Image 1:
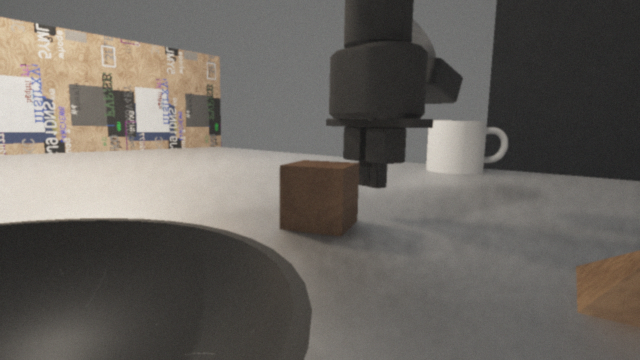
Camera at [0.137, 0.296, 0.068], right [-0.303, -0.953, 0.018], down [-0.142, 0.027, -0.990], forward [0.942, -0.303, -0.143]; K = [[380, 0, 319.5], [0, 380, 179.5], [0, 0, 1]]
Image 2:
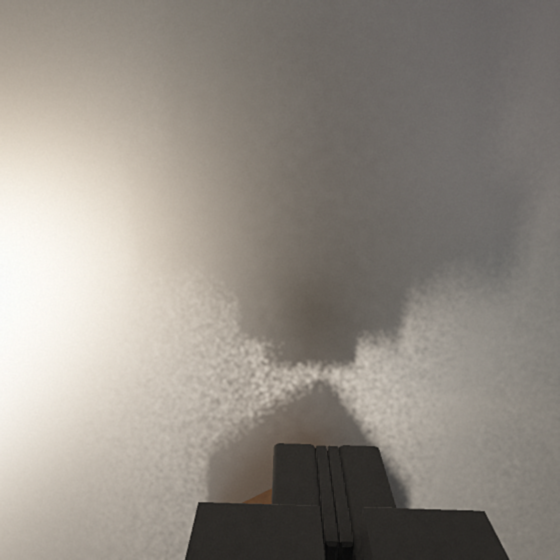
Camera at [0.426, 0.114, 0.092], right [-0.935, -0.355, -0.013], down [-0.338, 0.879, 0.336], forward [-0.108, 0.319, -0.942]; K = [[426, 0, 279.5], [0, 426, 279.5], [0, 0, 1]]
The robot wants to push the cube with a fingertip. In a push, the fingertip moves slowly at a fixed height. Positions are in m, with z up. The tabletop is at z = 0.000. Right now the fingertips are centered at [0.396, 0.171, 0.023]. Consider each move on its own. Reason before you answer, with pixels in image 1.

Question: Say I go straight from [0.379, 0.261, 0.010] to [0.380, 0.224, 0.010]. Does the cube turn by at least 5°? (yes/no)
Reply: Center of mass: [321, 194]
Path: [256, 214] to [311, 211]
The line of the push goes through the center of mass.
The fingertip meets that side 38° from head-on, so it slides along it, and the force ends up right of the center of mass.
That turns it counterclockwise.
Answer: yes

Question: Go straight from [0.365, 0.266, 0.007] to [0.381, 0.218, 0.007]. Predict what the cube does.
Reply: Center of mass: [321, 194]
Path: [251, 225] to [319, 215]
Looking along the push, its line passes 0.001 m left of the center of mass.
The fingertip meets that side 35° from head-on, so it slides along it, and the force ends up left of the center of mass.
That turns it clockwise.
Answer: It slides, and turns clockwise by about 20° (seen from above).

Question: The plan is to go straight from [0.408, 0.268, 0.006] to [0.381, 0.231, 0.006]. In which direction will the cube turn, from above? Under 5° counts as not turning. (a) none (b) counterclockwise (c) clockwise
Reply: Center of mass: [321, 194]
Path: [240, 211] to [300, 217]
Looking along the push, its line passes 0.008 m right of the center of mass.
Pushing on the right turns it counterclockwise.
Answer: b

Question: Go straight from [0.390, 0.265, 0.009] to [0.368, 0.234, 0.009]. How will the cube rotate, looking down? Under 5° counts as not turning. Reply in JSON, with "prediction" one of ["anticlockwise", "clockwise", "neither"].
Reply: Center of mass: [321, 194]
Path: [248, 212] to [300, 217]
Looking along the push, its line passes 0.019 m right of the center of mass.
Pushing on the right turns it counterclockwise.
Answer: {"prediction": "anticlockwise"}

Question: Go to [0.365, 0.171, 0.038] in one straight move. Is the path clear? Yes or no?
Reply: Path of the gripper's tip: [371, 186] to [393, 171]
Height above the table: 0.023 m to 0.038 m
Nothing is in the way.
Answer: Yes
